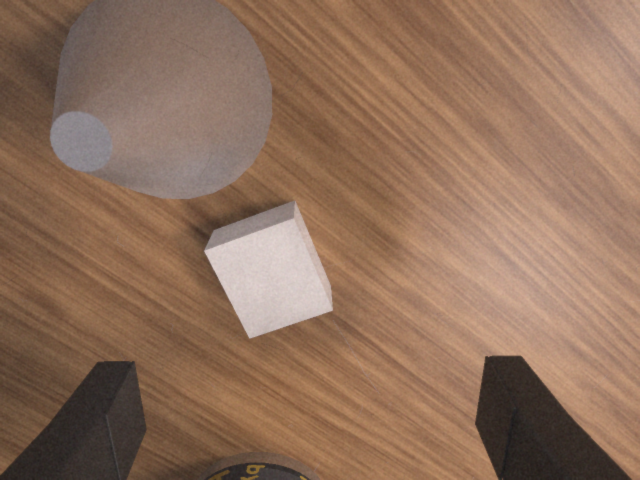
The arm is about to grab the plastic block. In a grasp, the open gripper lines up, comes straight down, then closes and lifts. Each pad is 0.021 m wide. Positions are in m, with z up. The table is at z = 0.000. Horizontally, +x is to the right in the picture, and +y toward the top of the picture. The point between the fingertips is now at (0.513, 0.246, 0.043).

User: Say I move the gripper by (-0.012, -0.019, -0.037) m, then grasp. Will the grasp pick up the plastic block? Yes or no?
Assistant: No

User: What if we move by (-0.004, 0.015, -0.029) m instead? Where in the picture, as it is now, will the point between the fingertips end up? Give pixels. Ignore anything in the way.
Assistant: (295, 282)
